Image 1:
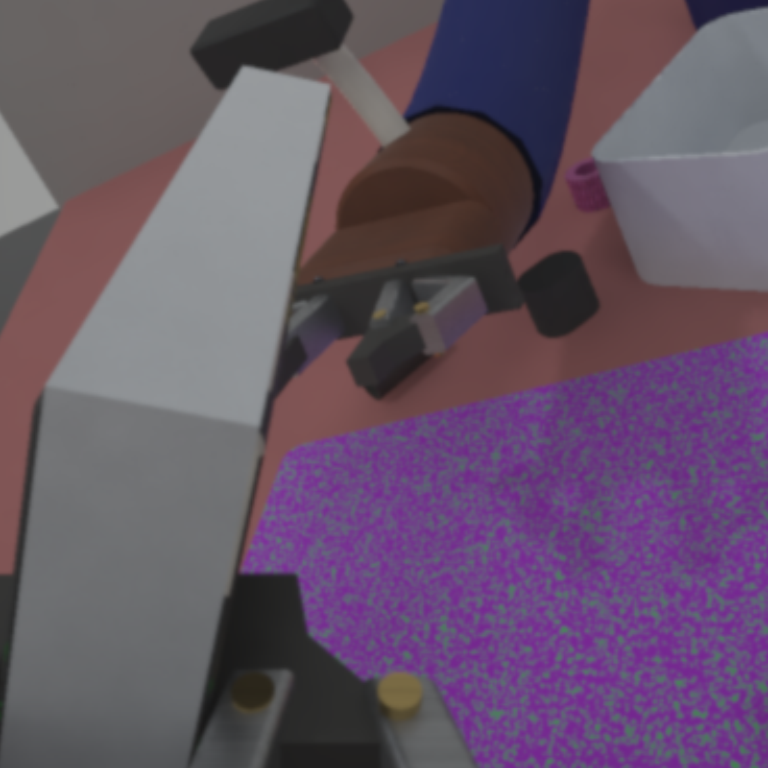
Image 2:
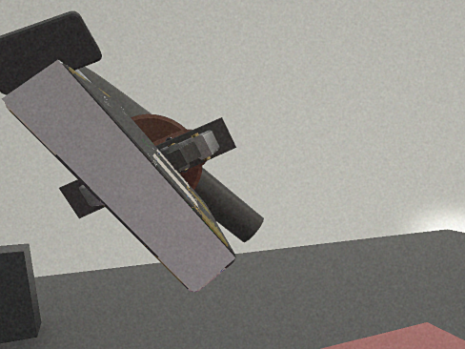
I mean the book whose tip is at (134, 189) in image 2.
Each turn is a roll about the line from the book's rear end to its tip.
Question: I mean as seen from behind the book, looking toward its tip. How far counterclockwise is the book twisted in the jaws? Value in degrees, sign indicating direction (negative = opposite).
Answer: -13
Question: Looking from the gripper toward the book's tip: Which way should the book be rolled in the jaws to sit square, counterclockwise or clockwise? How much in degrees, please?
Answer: Counterclockwise, 13 degrees
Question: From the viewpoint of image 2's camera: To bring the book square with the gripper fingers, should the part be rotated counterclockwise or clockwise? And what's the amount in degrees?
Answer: Clockwise, 13 degrees
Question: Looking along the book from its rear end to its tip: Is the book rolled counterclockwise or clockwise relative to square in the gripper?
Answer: Clockwise
